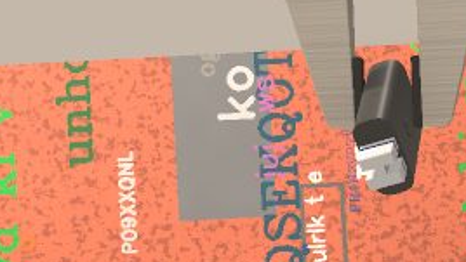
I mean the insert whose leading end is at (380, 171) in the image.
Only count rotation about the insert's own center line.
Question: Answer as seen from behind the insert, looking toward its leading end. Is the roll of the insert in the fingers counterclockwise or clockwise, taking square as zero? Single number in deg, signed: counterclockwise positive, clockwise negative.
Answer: -16
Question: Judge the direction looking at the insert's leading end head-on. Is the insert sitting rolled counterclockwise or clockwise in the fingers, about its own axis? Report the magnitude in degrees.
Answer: Counterclockwise, 16°
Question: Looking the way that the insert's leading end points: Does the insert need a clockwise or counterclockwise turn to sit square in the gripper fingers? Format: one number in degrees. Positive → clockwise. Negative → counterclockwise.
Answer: -16
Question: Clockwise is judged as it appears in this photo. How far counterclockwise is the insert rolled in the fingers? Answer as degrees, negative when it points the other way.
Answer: 16
